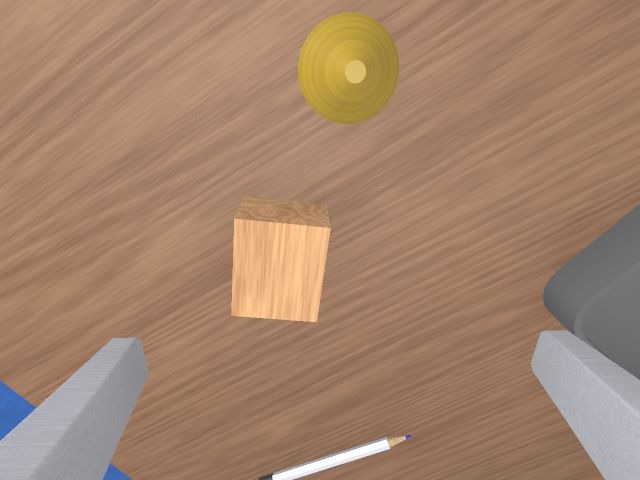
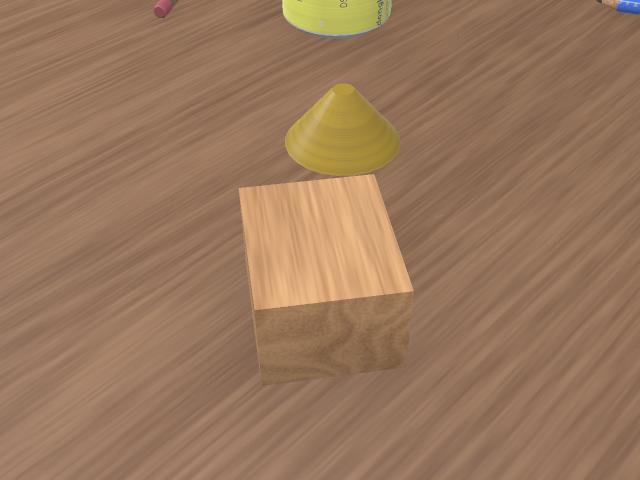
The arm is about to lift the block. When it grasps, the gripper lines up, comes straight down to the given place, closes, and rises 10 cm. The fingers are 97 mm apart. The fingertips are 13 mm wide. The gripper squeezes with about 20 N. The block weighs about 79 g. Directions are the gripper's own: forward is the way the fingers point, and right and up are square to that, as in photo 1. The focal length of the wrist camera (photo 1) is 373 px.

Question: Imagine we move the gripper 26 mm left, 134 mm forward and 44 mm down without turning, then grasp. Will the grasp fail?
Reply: No
